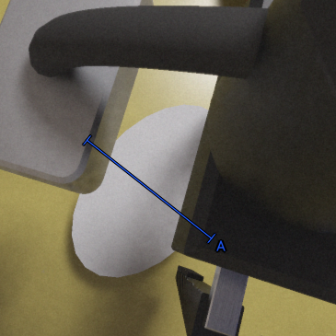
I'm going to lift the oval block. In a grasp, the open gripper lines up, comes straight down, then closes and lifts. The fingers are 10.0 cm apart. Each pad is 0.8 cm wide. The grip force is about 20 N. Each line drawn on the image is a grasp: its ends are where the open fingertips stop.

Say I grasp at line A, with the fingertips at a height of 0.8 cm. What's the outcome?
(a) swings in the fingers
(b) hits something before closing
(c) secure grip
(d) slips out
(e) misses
c
